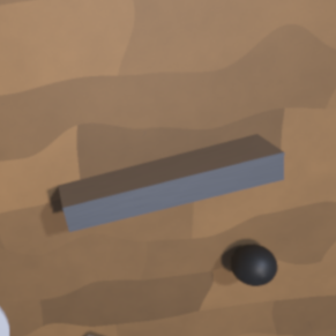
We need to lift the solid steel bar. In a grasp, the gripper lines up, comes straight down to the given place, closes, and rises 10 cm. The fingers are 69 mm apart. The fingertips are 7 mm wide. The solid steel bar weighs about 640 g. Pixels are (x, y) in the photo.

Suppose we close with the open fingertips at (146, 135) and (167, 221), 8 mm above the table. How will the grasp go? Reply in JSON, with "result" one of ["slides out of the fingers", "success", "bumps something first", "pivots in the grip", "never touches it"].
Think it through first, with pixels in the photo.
Way in: clear.
The fingers overlap it by 24 mm from their tips.
Width at the pads: 19 mm
Once gripped, the pads press on it head-on.
Weight: about 640 g
Center of mass: (164, 182), 2 mm horizontally from the middle of where it's gripped
The pads can hold that.
Answer: {"result": "success"}
